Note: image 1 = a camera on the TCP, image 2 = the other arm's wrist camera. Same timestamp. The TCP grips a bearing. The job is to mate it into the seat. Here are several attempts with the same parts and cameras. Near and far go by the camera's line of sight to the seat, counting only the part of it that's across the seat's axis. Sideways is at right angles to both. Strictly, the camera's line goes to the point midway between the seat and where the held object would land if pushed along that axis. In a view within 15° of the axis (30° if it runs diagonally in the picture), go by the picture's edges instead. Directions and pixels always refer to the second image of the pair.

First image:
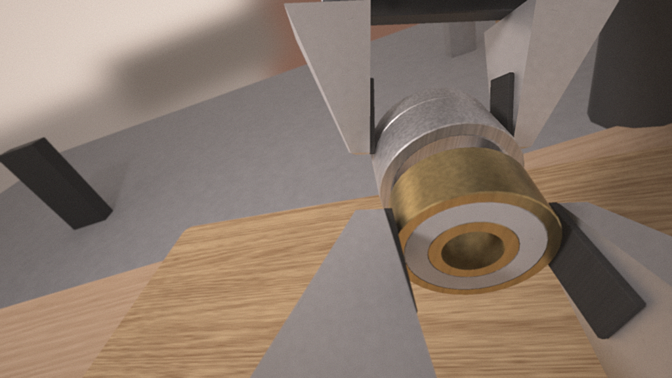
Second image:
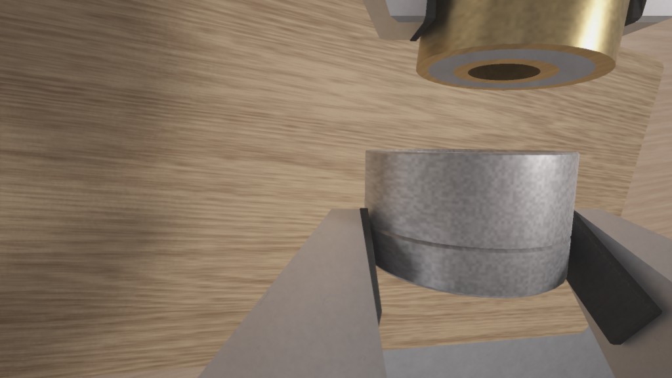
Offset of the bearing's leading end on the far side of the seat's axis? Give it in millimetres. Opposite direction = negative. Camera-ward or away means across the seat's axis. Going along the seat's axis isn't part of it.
-5
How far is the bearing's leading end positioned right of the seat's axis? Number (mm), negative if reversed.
+9
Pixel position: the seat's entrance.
(459, 150)

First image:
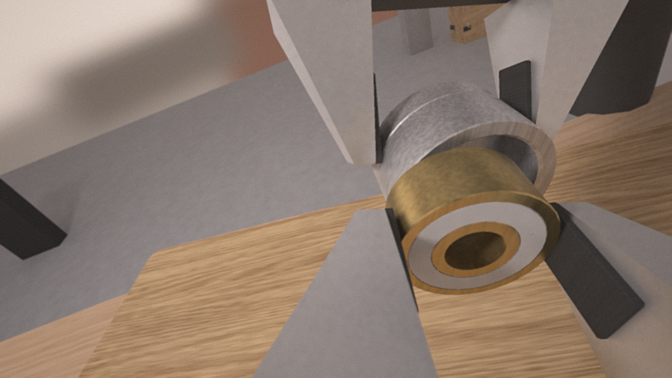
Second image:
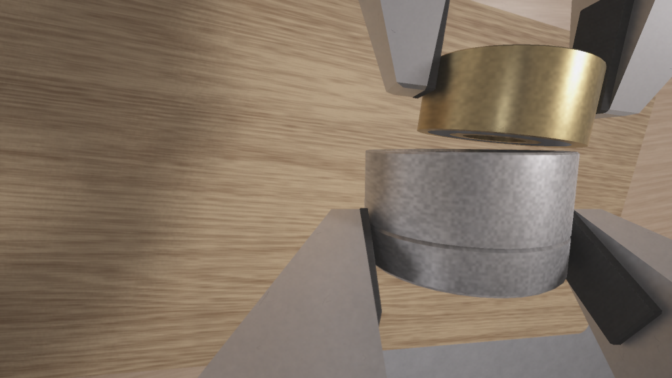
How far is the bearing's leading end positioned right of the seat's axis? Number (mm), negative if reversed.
+8
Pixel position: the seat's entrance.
(459, 150)

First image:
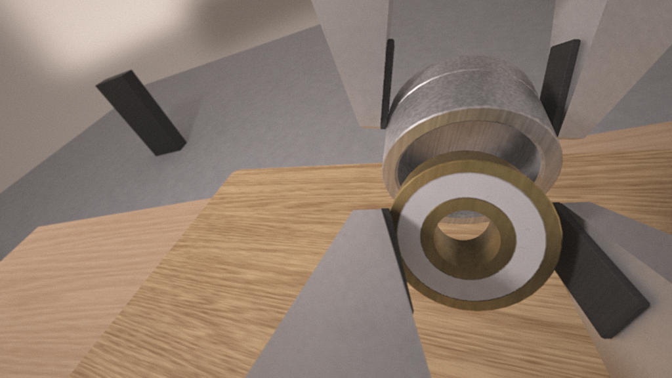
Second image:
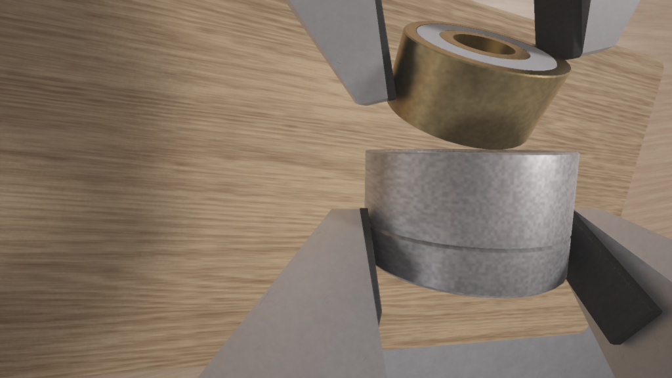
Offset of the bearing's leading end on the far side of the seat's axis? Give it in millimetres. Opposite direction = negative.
+5
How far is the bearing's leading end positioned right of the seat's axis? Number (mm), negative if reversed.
-2
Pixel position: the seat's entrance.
(459, 150)

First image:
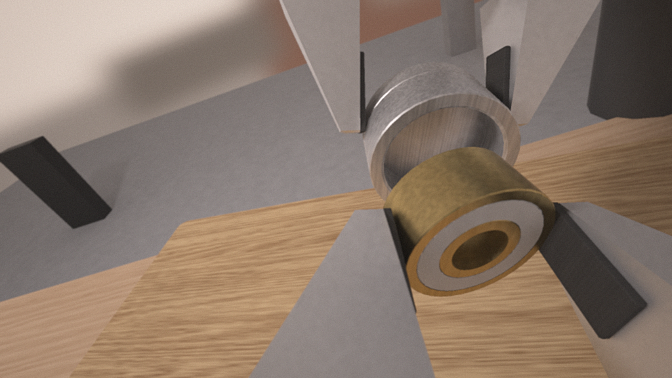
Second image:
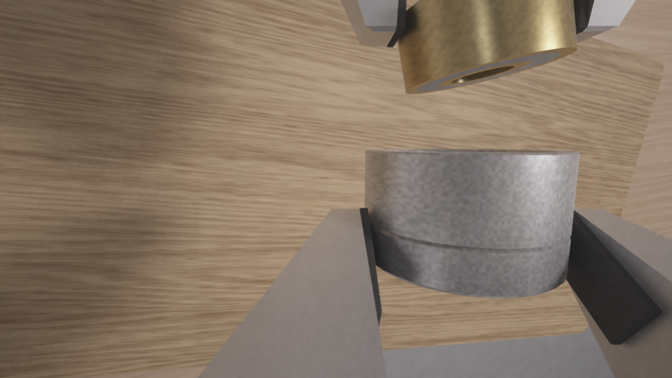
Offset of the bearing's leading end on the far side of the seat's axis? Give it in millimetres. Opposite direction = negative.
+3
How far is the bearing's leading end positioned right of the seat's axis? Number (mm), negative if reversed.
+4
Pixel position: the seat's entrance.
(459, 150)

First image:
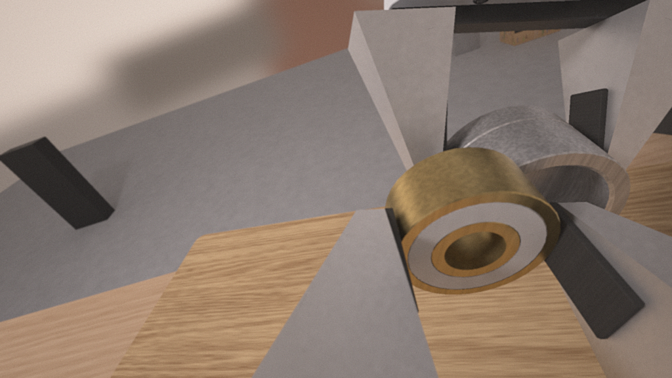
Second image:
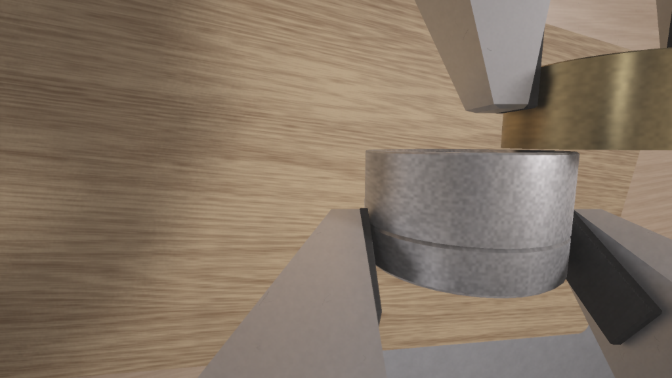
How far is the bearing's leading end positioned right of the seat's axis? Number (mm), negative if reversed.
+30
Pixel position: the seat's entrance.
(459, 150)
